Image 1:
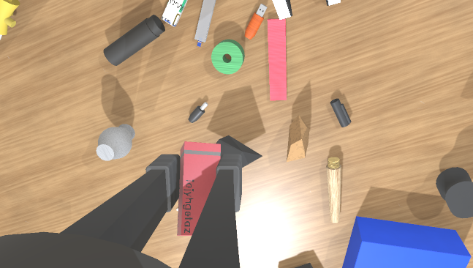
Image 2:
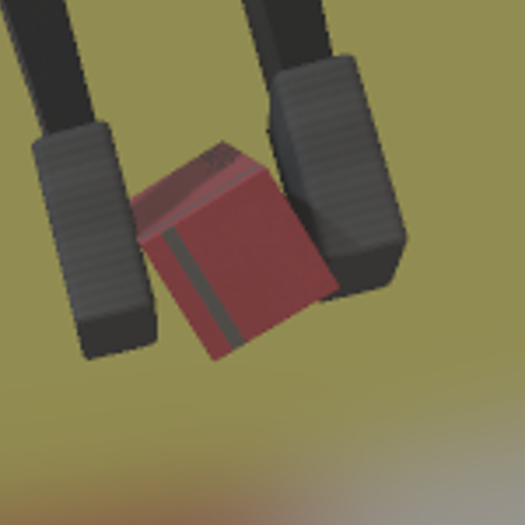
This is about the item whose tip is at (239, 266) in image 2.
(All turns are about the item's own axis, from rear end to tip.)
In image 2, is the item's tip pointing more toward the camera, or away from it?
toward
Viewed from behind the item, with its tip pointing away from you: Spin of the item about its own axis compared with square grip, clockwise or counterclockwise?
clockwise
